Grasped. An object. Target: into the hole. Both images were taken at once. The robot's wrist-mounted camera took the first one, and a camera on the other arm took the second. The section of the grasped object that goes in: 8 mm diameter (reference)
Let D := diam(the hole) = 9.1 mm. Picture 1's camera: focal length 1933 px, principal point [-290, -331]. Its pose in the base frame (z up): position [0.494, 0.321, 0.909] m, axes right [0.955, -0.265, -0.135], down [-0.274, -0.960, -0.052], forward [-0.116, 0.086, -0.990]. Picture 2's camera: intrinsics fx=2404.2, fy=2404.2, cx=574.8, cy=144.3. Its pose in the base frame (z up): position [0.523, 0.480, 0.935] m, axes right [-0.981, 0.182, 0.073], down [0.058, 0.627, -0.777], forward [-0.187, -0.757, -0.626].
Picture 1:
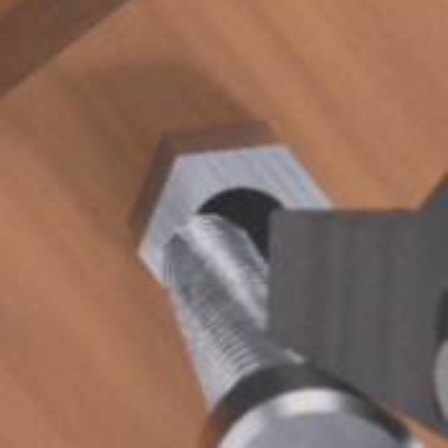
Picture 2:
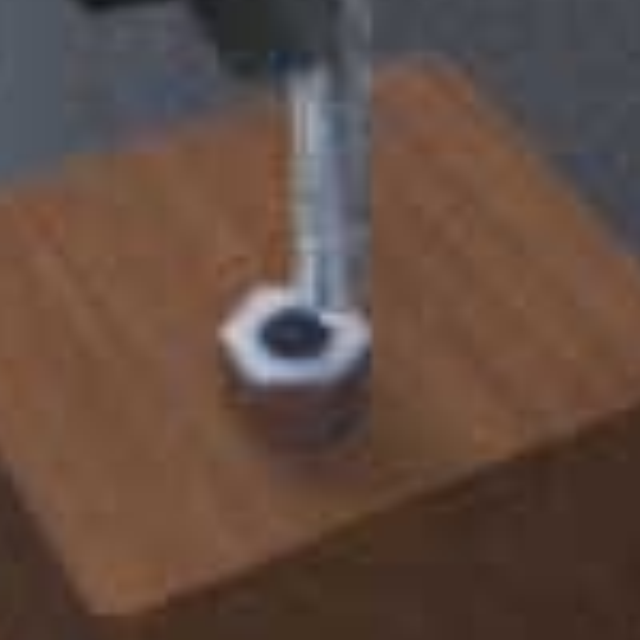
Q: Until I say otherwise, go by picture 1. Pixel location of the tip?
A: [208, 263]
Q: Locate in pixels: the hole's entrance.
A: [244, 242]
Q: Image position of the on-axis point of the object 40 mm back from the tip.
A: [288, 431]
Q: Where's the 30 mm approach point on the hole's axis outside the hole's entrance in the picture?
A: [305, 348]
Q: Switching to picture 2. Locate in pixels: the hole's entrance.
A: [295, 334]
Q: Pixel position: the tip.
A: [327, 296]
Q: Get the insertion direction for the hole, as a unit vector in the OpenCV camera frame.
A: [-0.07, 0.78, 0.63]
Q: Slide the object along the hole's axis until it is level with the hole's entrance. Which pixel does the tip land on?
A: [327, 336]
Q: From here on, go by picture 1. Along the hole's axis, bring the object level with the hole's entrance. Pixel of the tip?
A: [199, 244]
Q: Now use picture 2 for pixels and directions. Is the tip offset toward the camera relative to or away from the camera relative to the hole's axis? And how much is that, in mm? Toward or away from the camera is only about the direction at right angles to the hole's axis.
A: toward, 0.3 mm
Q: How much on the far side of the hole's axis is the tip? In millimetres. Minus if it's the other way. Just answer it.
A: -0.3
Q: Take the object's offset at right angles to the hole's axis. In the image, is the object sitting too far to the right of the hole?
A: Yes
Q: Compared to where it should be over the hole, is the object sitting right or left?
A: right
